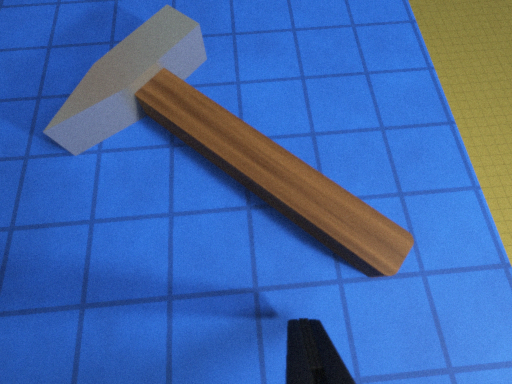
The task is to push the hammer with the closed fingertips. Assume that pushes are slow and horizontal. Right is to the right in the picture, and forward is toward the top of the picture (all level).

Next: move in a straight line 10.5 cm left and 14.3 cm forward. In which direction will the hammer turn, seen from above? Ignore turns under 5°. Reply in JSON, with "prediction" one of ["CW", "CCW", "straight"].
{"prediction": "straight"}

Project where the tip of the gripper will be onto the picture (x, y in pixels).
(137, 97)

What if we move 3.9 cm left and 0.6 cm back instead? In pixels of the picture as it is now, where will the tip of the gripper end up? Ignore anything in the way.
(226, 339)

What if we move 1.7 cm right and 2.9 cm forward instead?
(331, 268)
